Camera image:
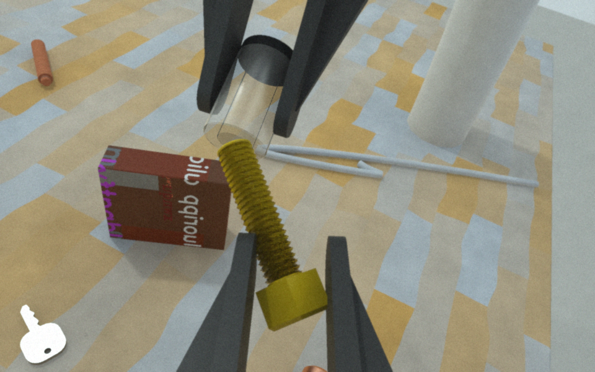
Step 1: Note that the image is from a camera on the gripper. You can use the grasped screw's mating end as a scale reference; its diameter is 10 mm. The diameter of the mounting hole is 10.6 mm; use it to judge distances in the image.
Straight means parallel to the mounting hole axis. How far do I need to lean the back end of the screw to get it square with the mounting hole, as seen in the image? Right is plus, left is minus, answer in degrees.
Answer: -39°

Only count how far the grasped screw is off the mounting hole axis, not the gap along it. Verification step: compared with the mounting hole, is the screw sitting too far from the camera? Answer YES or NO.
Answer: NO
